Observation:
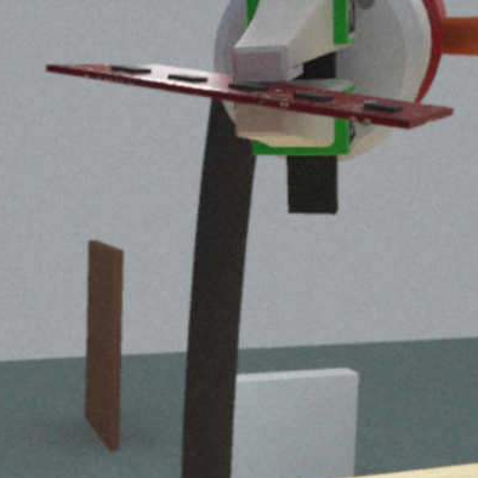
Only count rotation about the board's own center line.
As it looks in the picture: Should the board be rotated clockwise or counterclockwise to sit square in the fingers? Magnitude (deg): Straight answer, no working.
Counterclockwise, 9°
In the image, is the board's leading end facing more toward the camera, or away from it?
Toward
